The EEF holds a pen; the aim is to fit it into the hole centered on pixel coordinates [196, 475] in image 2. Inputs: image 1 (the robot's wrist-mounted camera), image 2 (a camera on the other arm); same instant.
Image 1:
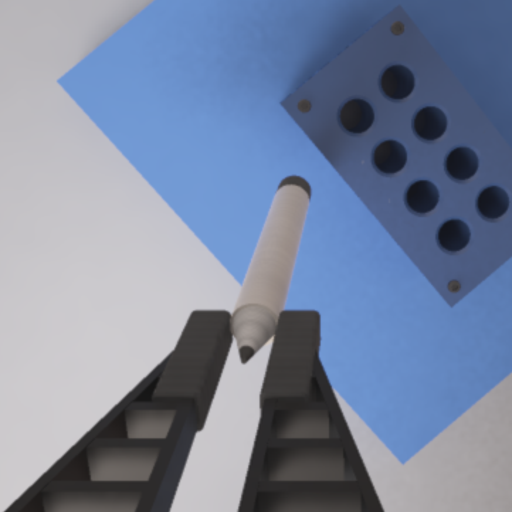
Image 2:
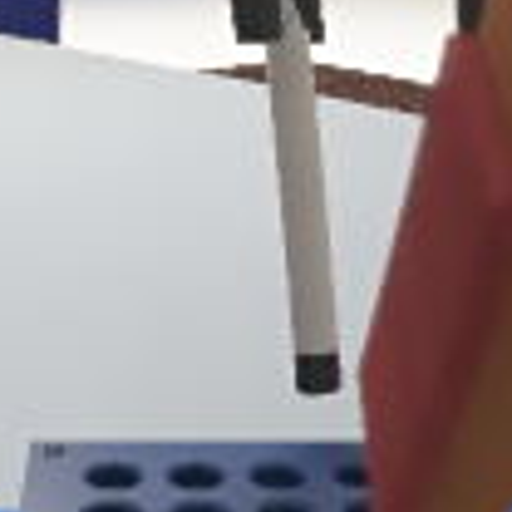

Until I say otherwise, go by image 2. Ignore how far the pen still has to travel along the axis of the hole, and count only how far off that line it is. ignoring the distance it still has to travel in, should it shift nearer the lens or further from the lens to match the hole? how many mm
nearer the lens, 34.1 mm

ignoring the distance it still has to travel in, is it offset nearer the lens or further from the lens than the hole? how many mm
further from the lens, 34.1 mm

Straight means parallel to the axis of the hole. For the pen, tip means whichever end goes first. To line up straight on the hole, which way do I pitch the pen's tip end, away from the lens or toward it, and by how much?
Away from the lens, 14°

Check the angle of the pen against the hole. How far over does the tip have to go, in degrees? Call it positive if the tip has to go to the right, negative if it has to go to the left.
-7°

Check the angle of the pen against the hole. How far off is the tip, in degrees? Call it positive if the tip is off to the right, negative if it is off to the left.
+7°

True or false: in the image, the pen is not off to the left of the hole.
True
